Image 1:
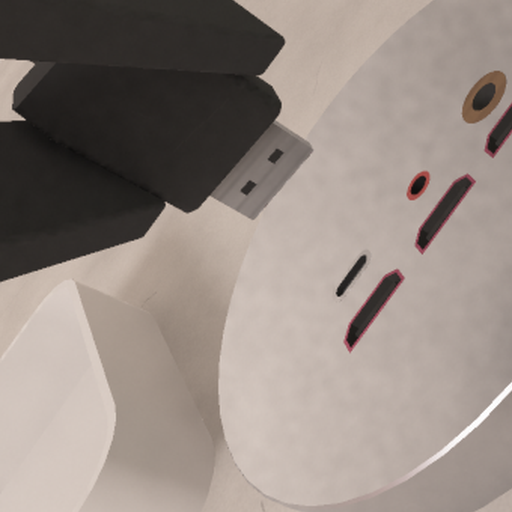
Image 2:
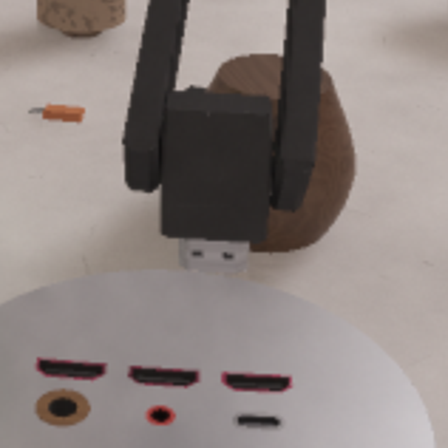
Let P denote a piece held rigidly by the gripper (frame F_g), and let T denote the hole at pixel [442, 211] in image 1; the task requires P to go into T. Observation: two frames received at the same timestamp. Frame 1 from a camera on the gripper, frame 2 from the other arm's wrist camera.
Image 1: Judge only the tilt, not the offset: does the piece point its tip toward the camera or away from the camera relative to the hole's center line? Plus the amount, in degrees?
2 degrees away
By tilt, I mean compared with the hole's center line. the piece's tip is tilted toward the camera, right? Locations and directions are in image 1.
no
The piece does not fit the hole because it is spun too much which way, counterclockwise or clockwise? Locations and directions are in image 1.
clockwise
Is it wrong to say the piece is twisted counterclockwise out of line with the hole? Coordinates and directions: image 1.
Yes
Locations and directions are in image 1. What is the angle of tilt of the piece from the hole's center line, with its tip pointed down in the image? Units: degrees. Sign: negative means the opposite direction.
+2
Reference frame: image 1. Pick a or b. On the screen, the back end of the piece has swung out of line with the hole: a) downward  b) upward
b
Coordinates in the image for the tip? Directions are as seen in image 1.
(281, 179)
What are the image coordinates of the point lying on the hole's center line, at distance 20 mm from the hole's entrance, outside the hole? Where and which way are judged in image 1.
(353, 155)
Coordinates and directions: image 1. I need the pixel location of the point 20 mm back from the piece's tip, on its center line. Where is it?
(168, 110)
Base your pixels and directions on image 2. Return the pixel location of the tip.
(213, 267)
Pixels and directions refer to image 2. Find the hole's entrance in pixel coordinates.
(163, 377)
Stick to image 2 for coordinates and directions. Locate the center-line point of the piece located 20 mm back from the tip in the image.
(216, 179)
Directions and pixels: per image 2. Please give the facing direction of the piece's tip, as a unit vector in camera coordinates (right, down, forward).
[0.01, 0.92, 0.40]
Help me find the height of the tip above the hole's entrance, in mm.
28.4
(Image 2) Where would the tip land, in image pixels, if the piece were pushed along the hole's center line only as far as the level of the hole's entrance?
(202, 372)
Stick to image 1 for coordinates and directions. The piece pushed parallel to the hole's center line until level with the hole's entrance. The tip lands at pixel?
(418, 256)
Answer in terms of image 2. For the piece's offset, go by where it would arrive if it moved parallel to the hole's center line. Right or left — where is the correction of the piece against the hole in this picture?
Left
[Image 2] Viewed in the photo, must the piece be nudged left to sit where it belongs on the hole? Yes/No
Yes
